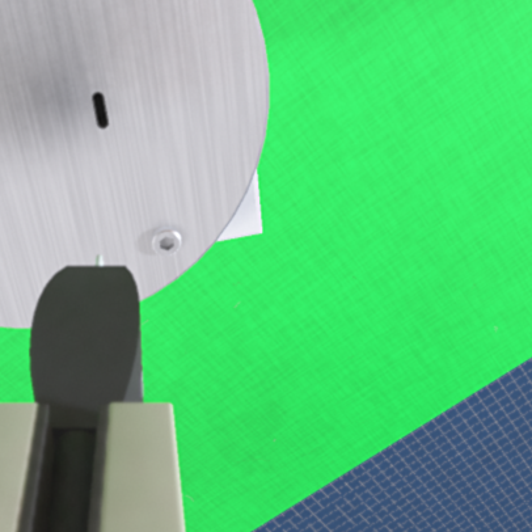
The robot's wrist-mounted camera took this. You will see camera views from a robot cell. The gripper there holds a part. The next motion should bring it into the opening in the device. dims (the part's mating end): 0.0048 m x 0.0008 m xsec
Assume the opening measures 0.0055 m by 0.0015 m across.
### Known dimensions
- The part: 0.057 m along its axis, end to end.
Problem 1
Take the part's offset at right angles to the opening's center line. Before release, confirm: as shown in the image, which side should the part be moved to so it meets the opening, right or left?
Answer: Right
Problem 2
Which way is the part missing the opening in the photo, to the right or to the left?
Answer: It's missing it to the left.
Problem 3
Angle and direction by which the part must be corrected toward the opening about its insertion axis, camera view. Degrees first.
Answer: 7° counterclockwise
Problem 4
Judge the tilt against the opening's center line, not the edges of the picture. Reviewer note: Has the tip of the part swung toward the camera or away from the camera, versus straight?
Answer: The tip has swung 6° toward the camera.
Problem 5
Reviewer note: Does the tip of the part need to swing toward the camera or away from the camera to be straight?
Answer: The tip needs to swing 6° away from the camera.
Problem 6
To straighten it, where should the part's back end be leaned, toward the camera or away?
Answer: It should be leaned toward the camera.
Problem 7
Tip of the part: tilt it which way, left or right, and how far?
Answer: 9° to the left
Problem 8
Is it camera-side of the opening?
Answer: No.
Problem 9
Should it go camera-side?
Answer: Yes.
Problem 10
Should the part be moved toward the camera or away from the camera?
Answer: toward the camera
